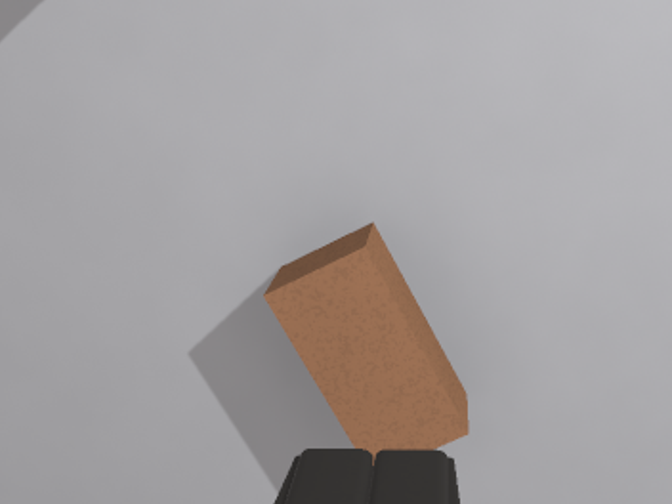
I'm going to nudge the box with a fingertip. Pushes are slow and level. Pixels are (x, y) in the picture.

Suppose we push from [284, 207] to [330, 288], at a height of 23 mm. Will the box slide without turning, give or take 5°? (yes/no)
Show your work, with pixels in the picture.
In the picture, it goes mostly down.
The center of mass is at [372, 348]. Projected to the push's height, it's at [370, 356].
The push's line passes through the center of mass.
Pushing down, through the center of mass, slides it with almost no turn.
Answer: yes
